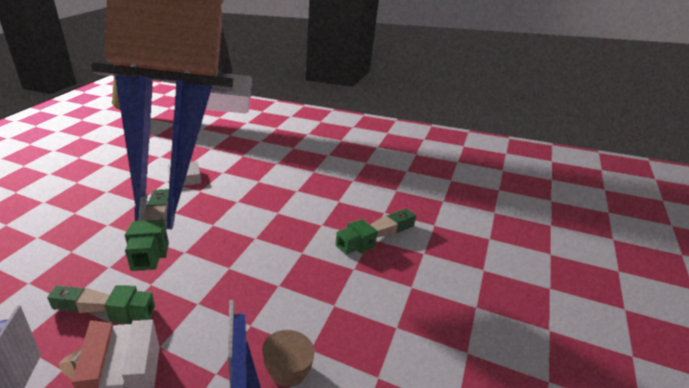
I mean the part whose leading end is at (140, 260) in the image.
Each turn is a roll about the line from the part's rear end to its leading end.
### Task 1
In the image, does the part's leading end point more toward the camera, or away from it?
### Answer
Toward

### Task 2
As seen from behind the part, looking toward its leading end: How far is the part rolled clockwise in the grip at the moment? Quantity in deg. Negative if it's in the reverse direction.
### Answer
+11

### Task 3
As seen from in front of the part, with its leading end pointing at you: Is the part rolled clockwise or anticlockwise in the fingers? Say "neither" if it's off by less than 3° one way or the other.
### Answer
Anticlockwise

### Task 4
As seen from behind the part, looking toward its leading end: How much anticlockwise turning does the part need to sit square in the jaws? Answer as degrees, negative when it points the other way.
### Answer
+11

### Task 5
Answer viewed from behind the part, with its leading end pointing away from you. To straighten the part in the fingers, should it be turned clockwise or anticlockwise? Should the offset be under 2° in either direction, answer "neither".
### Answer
Anticlockwise
